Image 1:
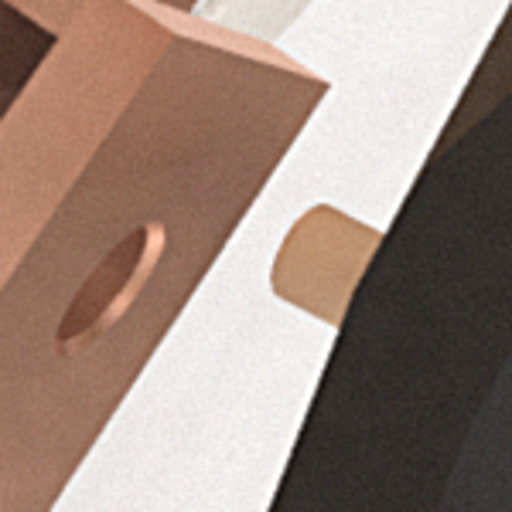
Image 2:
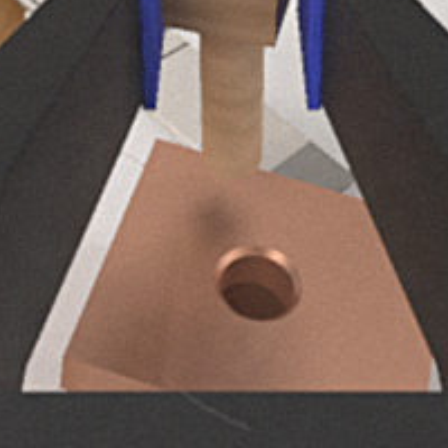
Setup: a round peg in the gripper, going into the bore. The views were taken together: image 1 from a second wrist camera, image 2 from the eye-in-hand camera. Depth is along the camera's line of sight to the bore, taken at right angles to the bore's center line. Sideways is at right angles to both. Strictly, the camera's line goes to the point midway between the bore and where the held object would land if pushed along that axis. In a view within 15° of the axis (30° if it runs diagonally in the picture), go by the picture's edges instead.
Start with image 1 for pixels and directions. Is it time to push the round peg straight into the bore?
No. Swing the round peg's back end 6.3° down in the image and 5.6° away from the camera, pivoting on its tip. Shift the round peg 10.3 mm down in the image and 11.4 mm toward the camera. Then guide it straight in.
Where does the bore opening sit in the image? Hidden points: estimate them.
(110, 289)
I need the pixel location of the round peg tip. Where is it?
(296, 246)
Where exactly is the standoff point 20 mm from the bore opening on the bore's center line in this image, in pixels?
(322, 443)
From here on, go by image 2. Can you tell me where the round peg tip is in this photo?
(231, 157)
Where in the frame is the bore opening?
(258, 282)
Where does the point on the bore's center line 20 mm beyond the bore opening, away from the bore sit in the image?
(283, 181)
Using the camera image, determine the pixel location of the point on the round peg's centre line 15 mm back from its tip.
(232, 82)
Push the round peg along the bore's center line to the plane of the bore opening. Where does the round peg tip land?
(225, 189)
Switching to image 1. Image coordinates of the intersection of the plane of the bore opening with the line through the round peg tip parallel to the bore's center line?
(231, 201)
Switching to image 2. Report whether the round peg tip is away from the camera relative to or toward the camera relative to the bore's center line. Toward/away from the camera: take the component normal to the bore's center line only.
away
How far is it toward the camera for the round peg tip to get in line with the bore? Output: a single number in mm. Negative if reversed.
13.6
